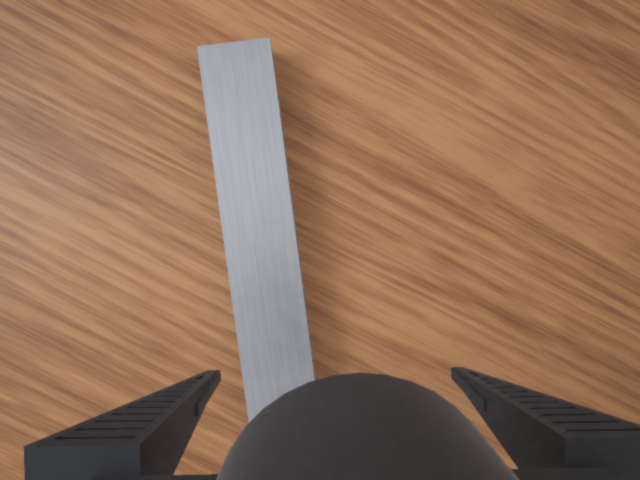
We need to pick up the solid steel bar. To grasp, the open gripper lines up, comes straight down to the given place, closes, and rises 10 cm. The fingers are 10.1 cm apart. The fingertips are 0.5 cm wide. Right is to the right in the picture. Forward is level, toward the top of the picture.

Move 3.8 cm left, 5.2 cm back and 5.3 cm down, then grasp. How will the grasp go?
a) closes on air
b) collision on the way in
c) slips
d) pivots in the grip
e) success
d

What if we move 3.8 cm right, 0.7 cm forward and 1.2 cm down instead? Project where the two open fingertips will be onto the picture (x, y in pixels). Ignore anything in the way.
(309, 349) and (521, 346)

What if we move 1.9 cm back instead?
(220, 418) and (449, 415)
